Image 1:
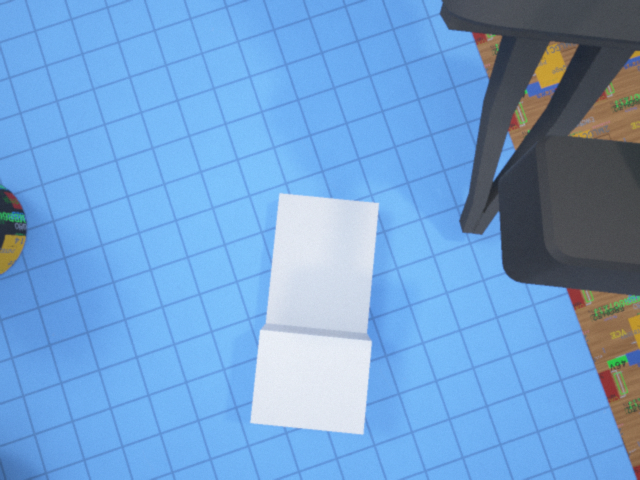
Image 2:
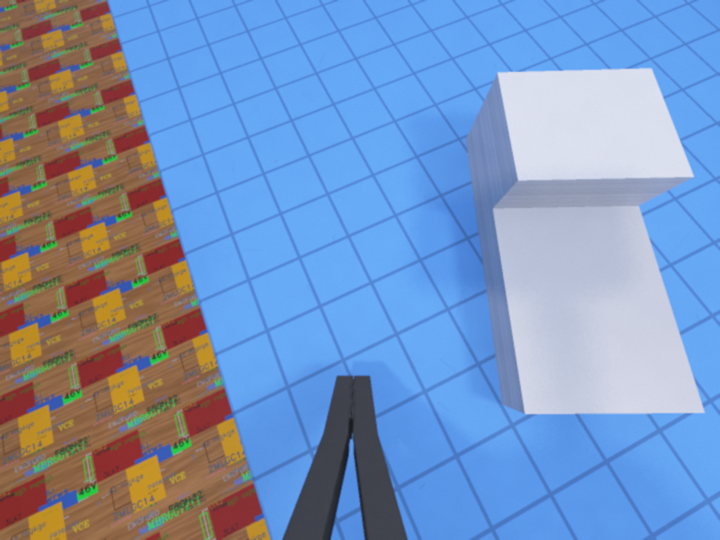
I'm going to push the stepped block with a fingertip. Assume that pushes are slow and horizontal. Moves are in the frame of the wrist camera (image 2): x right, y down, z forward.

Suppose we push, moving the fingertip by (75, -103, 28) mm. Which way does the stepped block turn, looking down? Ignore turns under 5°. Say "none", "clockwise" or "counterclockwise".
clockwise

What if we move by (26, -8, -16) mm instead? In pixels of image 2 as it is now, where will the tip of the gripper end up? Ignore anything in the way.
(434, 382)
